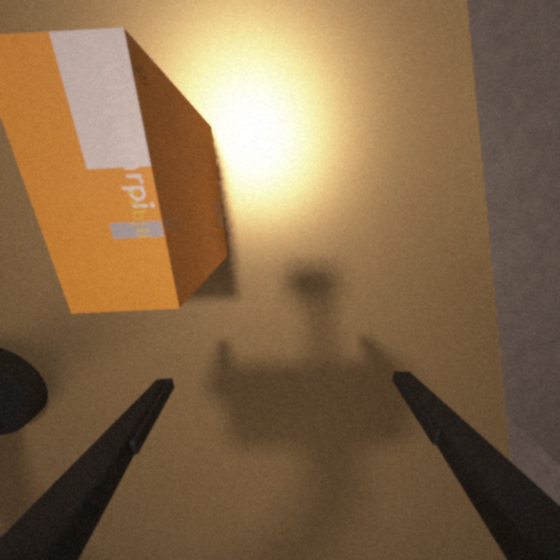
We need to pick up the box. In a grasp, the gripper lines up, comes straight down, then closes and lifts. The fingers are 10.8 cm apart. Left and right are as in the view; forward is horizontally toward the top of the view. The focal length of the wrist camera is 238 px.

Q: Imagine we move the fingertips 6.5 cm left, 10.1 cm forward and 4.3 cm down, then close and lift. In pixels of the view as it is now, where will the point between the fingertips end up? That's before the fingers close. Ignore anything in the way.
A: (160, 165)

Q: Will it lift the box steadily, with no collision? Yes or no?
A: Yes
